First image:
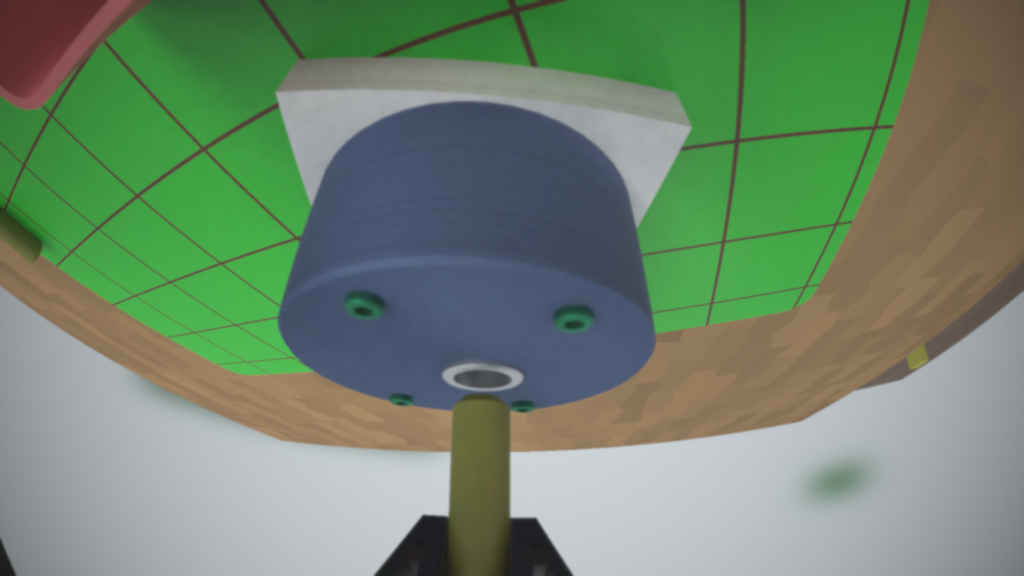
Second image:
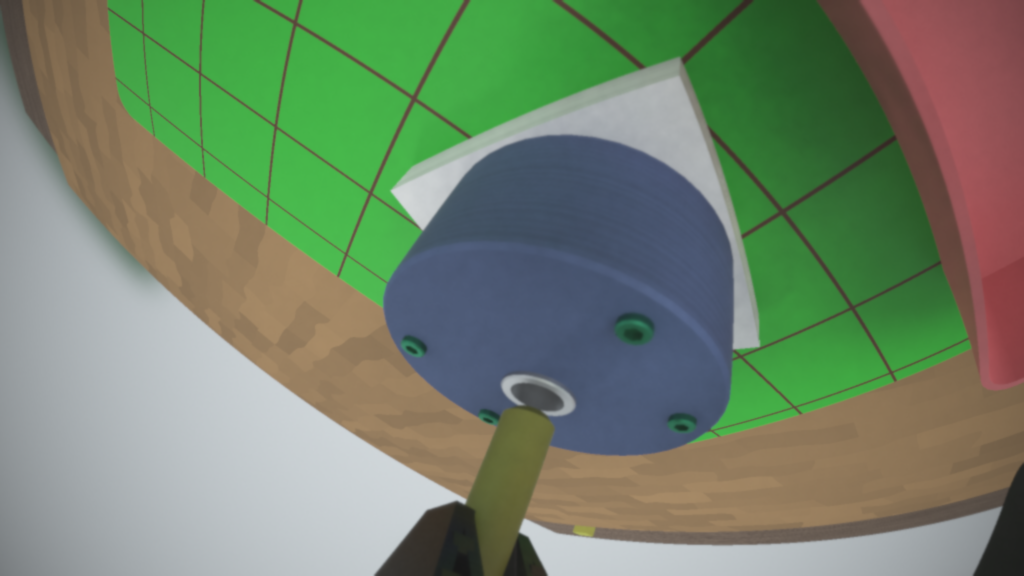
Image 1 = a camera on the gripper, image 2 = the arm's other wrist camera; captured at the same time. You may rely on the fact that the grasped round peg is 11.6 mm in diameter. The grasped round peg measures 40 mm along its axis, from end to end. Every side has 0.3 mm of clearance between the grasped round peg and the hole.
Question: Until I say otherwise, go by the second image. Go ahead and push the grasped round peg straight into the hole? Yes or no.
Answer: Yes. It's lined up and straight, so slide it straight in.
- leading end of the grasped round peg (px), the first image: [481, 398]
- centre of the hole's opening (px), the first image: [482, 379]
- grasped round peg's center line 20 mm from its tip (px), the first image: [479, 496]
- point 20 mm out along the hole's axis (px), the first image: [480, 476]
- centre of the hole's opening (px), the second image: [537, 397]
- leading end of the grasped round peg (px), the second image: [531, 414]
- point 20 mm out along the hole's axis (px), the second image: [505, 482]
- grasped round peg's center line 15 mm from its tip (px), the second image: [507, 478]
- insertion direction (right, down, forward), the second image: [0.34, -0.72, 0.60]
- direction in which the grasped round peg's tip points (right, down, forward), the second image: [0.33, -0.72, 0.60]
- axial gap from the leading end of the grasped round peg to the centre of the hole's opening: 4.1 mm
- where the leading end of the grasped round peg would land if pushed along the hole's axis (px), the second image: [537, 397]
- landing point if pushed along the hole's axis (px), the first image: [482, 379]
